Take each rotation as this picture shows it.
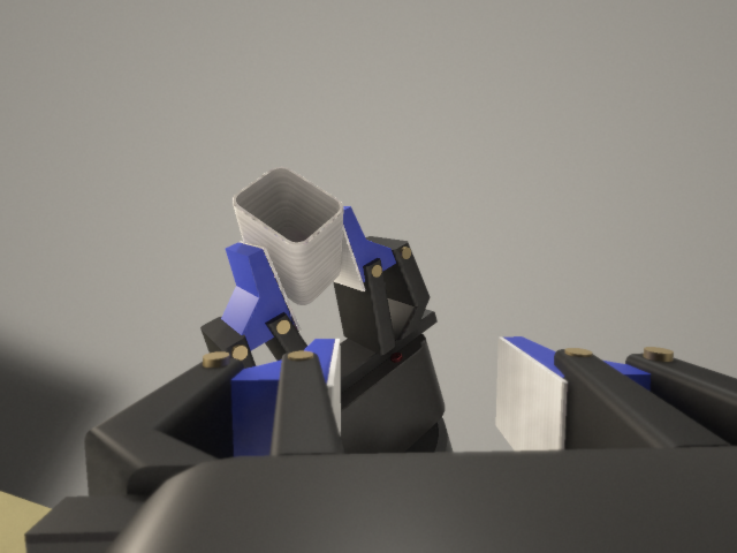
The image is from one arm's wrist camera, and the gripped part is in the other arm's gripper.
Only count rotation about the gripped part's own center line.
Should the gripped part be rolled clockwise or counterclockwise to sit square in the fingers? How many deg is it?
Clockwise, 13°

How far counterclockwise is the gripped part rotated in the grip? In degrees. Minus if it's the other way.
13
